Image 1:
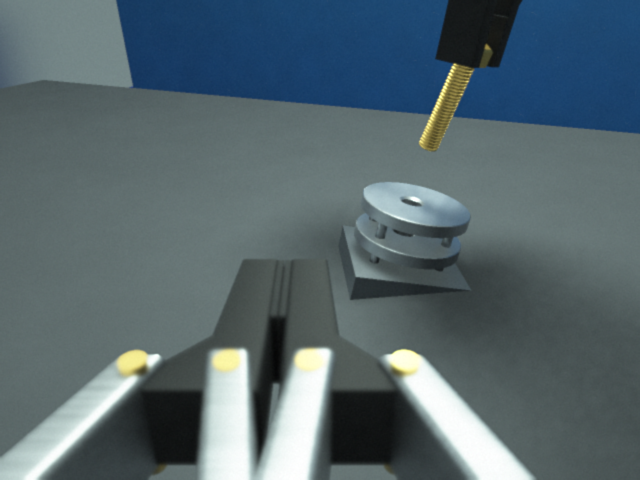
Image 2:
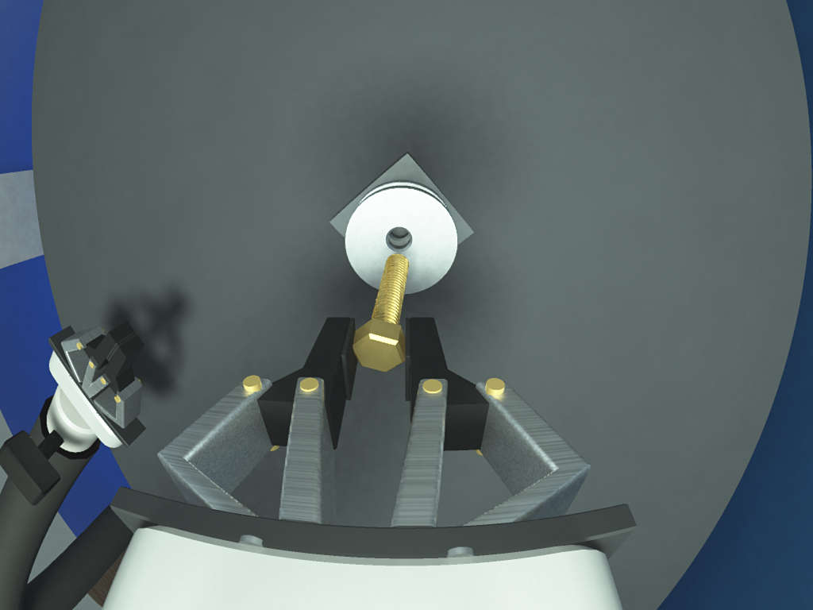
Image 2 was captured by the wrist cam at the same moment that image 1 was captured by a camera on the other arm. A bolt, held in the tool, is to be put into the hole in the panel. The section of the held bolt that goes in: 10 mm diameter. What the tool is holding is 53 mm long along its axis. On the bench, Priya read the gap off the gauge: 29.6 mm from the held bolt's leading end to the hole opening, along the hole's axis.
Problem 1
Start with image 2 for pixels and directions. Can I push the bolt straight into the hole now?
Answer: No. Swing the bolt's tail end 4.9 degrees to the right and 12.2 degrees toward the viewer, pivoting on its leading end. Shift the bolt 0.7 mm toward the viewer. Then guide it straight in.
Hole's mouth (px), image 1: (411, 201)
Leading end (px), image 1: (427, 146)
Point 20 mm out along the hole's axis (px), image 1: (421, 164)
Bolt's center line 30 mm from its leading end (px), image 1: (453, 90)
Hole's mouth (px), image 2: (399, 239)
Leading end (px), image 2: (397, 263)
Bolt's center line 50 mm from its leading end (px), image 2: (379, 349)
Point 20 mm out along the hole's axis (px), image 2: (398, 253)
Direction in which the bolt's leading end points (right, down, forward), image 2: [0.10, -0.64, 0.76]
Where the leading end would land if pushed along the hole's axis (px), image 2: (398, 240)
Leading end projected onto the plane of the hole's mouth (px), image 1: (413, 201)
